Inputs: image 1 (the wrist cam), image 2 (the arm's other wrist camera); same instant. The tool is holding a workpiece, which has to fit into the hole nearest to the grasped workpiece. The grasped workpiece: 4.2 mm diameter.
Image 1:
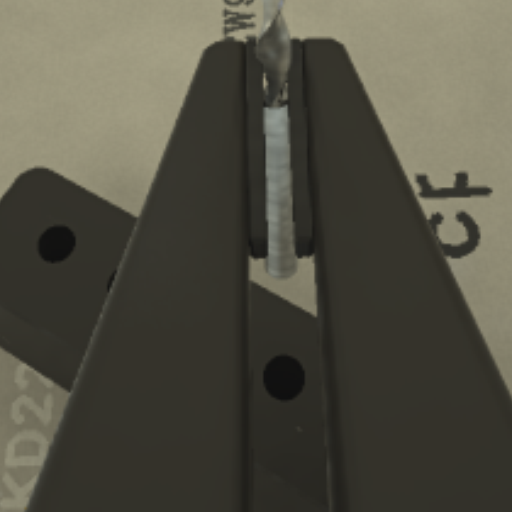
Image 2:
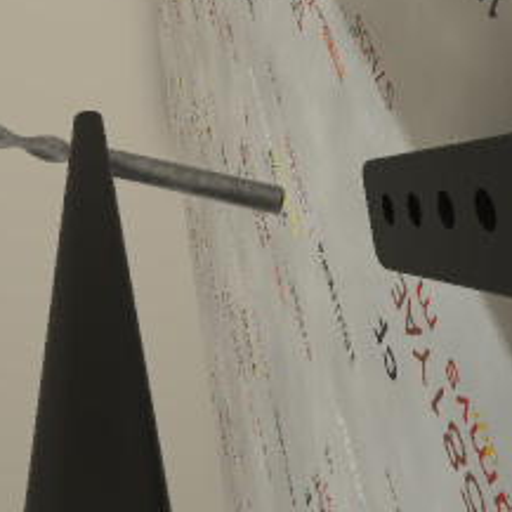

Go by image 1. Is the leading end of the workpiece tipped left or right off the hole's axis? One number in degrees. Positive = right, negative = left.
0
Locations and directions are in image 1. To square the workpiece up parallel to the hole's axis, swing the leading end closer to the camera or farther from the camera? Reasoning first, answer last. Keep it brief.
If it were straight, the workpiece would be seen about 24° from end-on
It's seen about 42° from end-on
Its tail end leans 42 - 24 = 18° farther from the camera, so its leading end points closer to the camera
=> Farther
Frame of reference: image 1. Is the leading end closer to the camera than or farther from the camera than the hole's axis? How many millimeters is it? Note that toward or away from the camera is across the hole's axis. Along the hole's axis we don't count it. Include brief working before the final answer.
Image 1: leading end at [281, 268], hole at [284, 377]
Image 2: leading end at [282, 201], hole at [485, 209]
Let g be the gap along the axis, d the offset away from image 1's camera, and s the offset to the right in image 1
s ≈ 0.3 mm
In image 1 it looks 11.8 mm out along the axis: 0.33 g + 0.94 d = 11.8
In image 2 it looks 26.0 mm out along the axis: 0.91 g + 0.2 d - 0.36 s = 26.0
Solving: g = 28.1 mm, d = 2.7 mm
=> Farther, 2.7 mm
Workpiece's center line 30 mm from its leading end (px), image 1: [274, 70]
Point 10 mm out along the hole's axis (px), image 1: [282, 348]
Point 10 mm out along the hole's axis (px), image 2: [413, 213]
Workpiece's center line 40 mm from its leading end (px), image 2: [28, 143]
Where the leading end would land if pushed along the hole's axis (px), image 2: [477, 192]
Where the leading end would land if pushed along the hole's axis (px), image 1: [285, 357]
